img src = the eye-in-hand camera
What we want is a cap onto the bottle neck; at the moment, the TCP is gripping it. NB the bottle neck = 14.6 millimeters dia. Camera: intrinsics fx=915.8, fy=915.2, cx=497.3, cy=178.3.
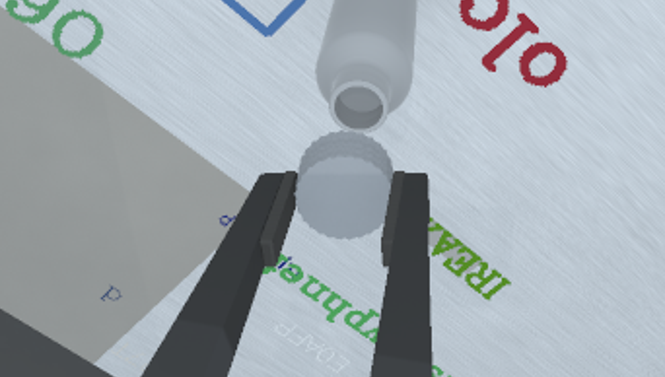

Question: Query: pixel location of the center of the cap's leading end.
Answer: [346, 172]
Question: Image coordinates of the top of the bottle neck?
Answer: [358, 108]
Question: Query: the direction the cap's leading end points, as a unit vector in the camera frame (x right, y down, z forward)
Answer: [-0.11, -0.50, 0.86]
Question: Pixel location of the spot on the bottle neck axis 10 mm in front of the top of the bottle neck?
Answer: [355, 127]
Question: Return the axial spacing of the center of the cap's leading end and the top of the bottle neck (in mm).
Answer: 33.9 mm
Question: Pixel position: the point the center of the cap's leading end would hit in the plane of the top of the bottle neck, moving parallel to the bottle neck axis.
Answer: [358, 101]
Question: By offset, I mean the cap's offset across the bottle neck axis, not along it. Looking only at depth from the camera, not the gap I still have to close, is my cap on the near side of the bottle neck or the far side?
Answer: It's on the near side.
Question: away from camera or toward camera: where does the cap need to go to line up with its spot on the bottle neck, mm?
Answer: away from camera, 1.8 mm
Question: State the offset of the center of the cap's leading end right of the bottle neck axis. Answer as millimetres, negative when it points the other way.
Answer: -0.4
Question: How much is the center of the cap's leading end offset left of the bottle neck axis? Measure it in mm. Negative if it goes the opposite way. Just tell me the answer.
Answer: 0.4
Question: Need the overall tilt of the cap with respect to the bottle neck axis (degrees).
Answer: 3°
